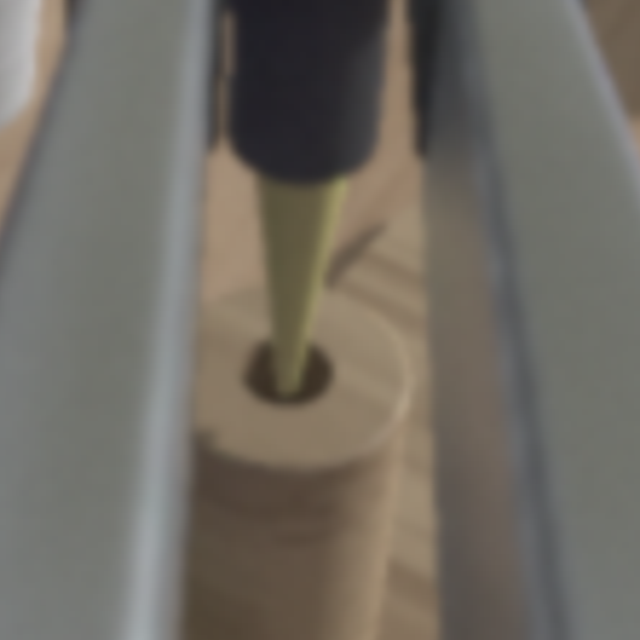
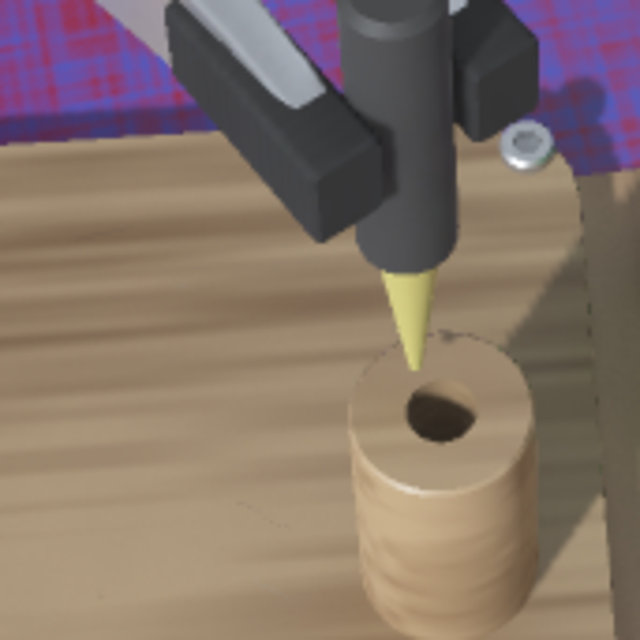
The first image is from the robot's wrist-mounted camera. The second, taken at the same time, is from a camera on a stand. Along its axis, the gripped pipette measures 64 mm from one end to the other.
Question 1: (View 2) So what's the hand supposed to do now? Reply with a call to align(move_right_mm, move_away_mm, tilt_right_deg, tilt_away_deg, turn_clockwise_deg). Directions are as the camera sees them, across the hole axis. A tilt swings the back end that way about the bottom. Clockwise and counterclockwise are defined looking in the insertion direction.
align(2.3, -3.7, 0, 0, 0)
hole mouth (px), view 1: [286, 370]
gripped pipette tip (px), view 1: [286, 388]
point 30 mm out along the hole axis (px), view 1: [305, 61]
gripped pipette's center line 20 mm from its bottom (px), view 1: [299, 186]
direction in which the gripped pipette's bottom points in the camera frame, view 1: [-0.02, 0.80, 0.60]
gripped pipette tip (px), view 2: [416, 364]
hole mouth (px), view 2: [441, 411]
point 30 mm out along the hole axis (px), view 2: [432, 250]
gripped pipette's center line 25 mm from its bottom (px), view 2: [407, 229]
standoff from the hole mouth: 3.1 mm
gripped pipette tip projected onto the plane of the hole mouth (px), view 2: [417, 380]
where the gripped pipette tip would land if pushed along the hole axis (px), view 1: [284, 415]
